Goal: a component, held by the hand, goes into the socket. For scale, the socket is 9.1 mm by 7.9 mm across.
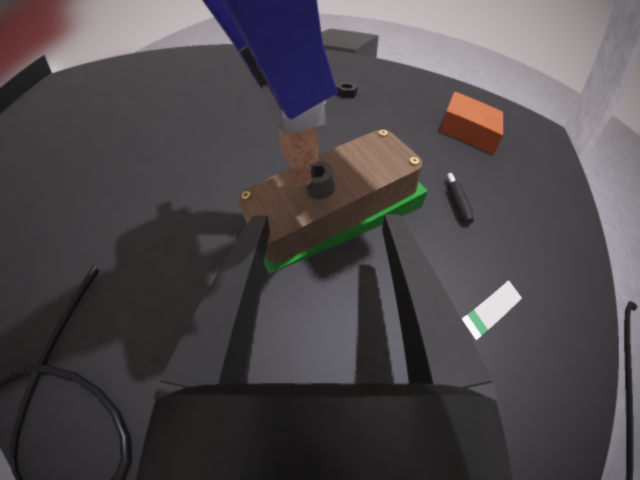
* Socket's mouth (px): (317, 171)
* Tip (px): (303, 181)
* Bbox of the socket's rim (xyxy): [308, 165, 325, 177]
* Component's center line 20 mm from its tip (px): (298, 145)
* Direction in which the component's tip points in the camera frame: [0.08, 0.66, 0.74]
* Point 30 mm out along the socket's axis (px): (306, 122)

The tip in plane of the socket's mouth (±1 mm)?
Yes
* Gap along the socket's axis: 0.9 mm
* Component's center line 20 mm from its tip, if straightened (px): (294, 150)
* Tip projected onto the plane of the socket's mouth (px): (303, 183)

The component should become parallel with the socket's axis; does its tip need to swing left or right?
Right

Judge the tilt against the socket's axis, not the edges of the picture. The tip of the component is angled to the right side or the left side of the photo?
It is angled to the left side.

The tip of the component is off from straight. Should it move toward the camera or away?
away

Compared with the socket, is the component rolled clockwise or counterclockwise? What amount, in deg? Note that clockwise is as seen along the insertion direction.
0 degrees

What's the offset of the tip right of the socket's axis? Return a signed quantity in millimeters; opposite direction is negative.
-7.7

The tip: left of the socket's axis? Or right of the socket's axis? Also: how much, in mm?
7.7 mm left

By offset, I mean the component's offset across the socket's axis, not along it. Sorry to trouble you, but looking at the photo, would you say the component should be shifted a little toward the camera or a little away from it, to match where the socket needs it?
away

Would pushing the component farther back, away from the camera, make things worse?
No
